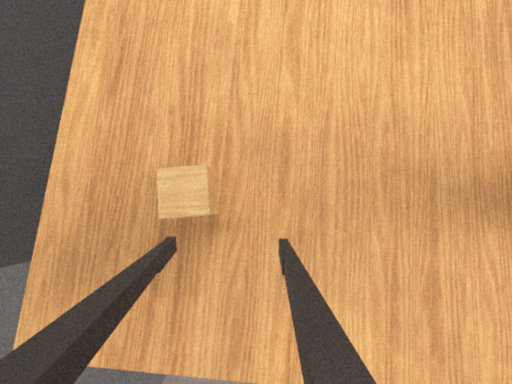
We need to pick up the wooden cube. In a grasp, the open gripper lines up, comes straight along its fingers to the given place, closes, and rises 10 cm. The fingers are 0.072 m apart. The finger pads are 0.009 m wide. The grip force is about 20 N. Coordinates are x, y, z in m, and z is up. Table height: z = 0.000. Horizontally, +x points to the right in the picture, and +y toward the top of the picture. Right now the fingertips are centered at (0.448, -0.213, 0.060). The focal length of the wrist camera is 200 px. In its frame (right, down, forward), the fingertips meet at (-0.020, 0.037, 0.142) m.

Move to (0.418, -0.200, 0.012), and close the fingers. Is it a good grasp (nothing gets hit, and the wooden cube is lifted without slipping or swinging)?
No.
